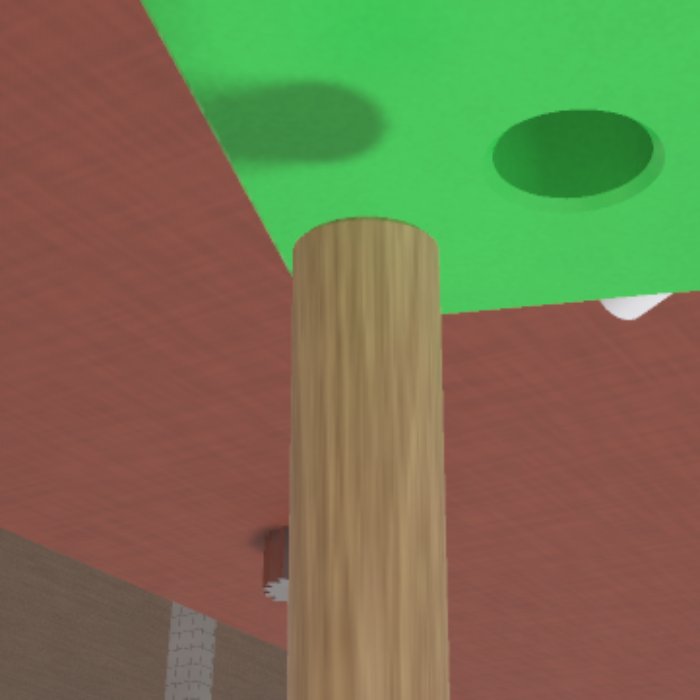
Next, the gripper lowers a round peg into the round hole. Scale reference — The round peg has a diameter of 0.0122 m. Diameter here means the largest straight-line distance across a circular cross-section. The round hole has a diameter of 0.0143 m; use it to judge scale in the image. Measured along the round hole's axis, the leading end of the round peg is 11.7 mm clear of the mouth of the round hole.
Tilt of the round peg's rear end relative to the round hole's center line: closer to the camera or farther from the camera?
Farther
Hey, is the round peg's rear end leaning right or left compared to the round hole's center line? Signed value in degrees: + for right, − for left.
0.9
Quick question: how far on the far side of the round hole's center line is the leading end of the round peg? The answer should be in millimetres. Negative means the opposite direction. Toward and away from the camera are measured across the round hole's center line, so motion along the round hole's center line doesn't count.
-6.2
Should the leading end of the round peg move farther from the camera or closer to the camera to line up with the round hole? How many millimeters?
6.2 mm farther
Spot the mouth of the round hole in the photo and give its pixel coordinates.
(572, 164)
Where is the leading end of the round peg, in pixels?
(366, 244)
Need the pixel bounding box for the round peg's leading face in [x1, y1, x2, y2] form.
[301, 216, 430, 270]
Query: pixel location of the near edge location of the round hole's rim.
(577, 116)
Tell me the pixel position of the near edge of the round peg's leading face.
(361, 216)
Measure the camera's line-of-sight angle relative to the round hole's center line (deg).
56.0
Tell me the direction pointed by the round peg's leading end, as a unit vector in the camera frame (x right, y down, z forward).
[0.00, -0.94, 0.34]
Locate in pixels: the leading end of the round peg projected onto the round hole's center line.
(578, 277)
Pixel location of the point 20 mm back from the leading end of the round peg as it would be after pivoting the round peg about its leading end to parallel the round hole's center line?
(360, 466)
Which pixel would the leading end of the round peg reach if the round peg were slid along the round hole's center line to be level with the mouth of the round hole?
(368, 129)
